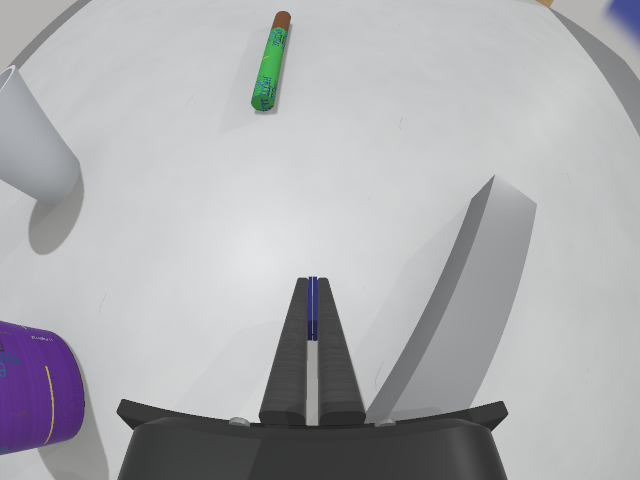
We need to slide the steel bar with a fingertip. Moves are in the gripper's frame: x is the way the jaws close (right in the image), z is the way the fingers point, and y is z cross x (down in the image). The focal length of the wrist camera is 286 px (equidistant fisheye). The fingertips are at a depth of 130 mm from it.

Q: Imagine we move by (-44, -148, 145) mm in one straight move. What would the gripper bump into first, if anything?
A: Nothing
